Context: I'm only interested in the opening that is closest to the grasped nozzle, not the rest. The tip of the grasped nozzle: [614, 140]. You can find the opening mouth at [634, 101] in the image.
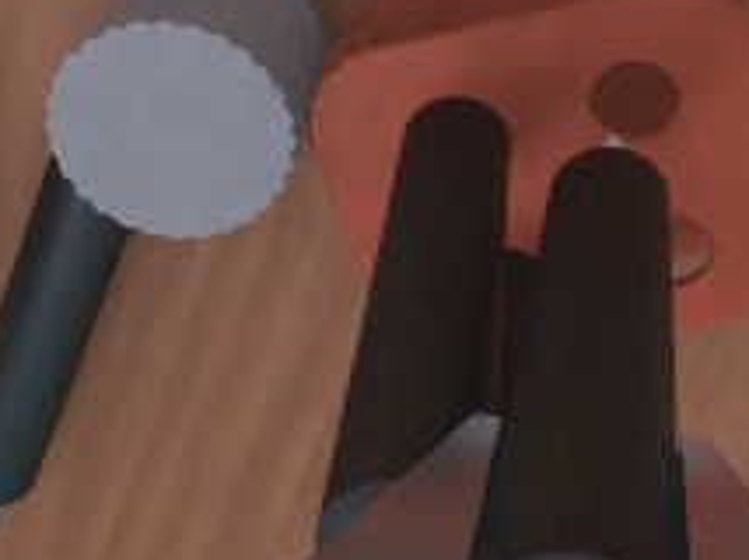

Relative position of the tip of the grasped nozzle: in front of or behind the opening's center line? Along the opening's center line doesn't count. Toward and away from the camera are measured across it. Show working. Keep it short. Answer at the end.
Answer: Tip at [614, 140], opening at [634, 101]
Gap along the axis ≈ 0.3 mm
Pushed straight in, it lands at [613, 139]
Its miss has a component of 35.2 px away from the viewer
Scale that way ≈ 5.96 px/mm
Offset = 35.2 / 5.96 = 5.9 mm
Answer: behind

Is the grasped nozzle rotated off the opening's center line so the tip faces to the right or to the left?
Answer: right

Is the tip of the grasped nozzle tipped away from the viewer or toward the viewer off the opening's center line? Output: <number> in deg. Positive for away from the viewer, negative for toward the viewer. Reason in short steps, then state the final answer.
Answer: If it were straight, the grasped nozzle would be seen about 30° from end-on
It's seen about 23° from end-on
Its back end leans 30 - 23 = 7° toward the viewer, so its tip points away from the viewer
Answer: 7

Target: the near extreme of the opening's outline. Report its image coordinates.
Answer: [629, 60]

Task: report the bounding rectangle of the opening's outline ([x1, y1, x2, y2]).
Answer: [588, 60, 680, 141]

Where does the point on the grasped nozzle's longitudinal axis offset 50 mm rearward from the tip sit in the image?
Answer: [599, 317]

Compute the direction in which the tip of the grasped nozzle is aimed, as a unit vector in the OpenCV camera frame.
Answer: [0.09, -0.28, 0.96]

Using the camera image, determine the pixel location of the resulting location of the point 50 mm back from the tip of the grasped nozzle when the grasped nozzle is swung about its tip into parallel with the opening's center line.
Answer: [638, 364]
